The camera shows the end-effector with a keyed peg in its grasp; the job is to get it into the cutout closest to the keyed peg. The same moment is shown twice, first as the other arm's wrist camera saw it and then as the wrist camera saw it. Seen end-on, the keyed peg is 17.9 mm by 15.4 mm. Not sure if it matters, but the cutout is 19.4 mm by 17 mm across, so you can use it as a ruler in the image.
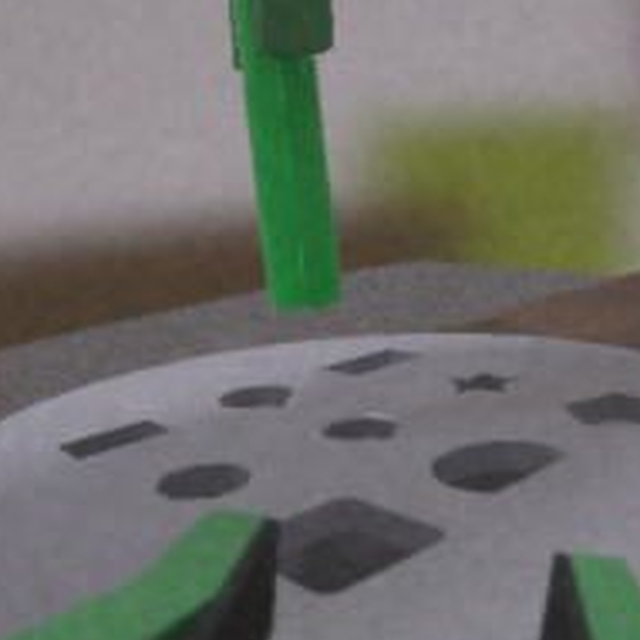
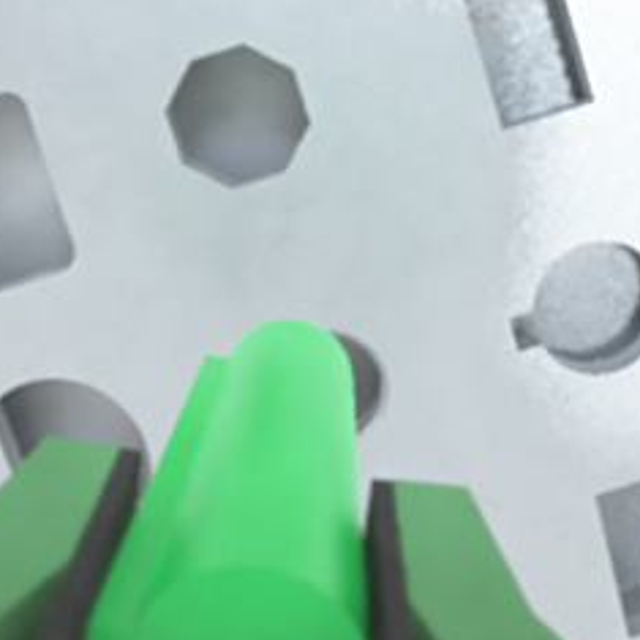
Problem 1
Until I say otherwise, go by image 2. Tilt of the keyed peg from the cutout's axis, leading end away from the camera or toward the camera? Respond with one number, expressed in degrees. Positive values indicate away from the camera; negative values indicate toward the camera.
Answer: 2.9

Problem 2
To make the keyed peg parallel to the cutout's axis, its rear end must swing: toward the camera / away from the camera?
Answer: Away

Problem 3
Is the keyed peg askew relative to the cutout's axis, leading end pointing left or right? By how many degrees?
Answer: 0.4° right

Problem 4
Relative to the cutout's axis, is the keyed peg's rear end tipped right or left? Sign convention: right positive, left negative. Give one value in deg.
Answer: -0.4

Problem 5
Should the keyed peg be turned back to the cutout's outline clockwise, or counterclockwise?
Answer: counterclockwise

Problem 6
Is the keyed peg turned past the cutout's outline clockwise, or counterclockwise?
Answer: clockwise

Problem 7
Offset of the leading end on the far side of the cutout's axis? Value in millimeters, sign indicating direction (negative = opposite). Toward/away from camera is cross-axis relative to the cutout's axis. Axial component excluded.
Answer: -11.4

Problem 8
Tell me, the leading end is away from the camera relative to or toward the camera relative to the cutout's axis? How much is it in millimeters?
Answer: 11.4 mm toward

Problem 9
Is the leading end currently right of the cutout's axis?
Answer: No

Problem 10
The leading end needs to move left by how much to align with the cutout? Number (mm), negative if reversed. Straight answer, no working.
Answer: -5.1
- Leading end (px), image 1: (307, 301)
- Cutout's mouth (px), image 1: (360, 426)
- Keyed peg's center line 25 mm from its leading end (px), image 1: (292, 183)
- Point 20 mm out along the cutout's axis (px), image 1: (353, 341)
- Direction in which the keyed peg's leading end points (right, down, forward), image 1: [0.10, 0.95, 0.28]
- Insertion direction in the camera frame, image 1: [0.06, 0.96, 0.26]
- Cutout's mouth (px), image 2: (325, 391)
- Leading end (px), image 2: (287, 381)
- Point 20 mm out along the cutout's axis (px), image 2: (325, 439)
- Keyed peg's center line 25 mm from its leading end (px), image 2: (278, 445)
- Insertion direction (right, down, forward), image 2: [0.03, -0.19, 0.98]
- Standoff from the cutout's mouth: 31.3 mm
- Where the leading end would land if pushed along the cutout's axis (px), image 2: (294, 315)
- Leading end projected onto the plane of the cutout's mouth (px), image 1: (320, 441)

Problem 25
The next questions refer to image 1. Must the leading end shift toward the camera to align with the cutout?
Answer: No

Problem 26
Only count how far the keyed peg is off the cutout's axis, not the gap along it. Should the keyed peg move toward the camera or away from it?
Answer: away
